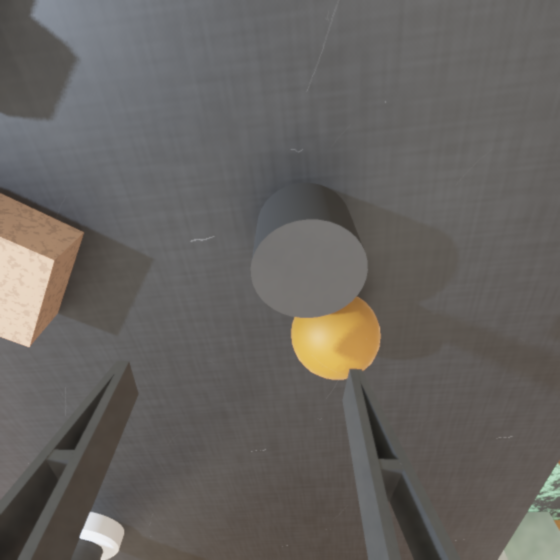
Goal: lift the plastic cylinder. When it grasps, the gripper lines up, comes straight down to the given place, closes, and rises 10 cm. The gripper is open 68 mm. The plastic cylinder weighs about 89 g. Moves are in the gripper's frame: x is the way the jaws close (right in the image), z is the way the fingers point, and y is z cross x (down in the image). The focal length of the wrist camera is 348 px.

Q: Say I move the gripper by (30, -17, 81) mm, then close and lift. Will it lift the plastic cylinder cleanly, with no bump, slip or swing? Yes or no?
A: Yes
